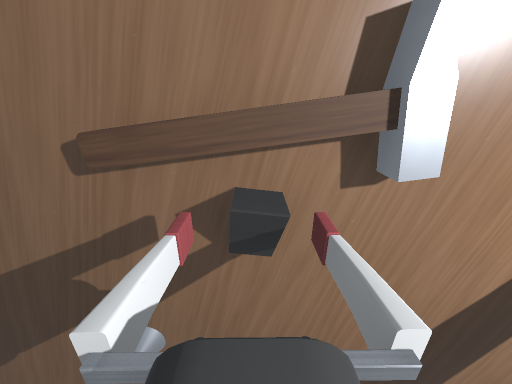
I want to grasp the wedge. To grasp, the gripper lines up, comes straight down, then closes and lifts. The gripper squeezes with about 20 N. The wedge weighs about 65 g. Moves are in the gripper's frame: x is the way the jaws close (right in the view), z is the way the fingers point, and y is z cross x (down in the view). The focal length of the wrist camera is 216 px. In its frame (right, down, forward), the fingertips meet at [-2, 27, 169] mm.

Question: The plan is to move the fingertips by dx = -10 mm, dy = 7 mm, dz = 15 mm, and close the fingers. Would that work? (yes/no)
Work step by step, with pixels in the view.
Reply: Open fingertips: [186, 224] and [295, 224]
Their height above the table: 18 mm
Way in: clear.
The fingers overlap it by 20 mm from their tips.
Width at the pads: 42 mm
Once gripped, the pads press on it head-on.
Weight: about 65 g
Center of mass: [255, 221], 1 mm horizontally from the middle of where it's gripped
The pads can hold that.
Answer: yes

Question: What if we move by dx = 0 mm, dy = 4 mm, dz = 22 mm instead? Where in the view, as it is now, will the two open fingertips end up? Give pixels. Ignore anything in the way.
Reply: [199, 218] and [305, 218]

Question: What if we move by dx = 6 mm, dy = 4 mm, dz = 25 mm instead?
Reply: [207, 216] and [312, 216]

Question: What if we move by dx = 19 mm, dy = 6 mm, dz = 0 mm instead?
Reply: [217, 233] and [335, 232]
